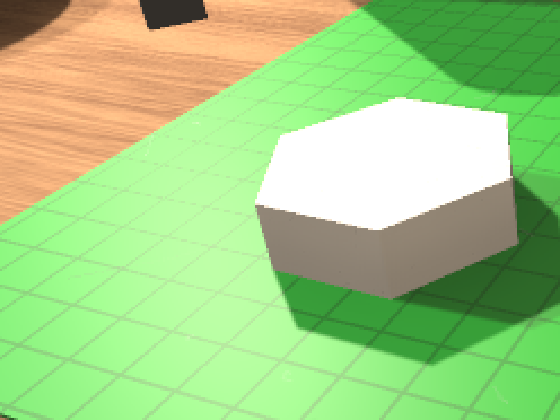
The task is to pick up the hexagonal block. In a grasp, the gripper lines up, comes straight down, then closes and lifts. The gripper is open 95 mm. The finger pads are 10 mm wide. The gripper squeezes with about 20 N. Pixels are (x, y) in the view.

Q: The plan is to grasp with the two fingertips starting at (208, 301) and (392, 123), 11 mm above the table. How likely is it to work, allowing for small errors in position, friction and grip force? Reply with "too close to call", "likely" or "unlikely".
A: too close to call
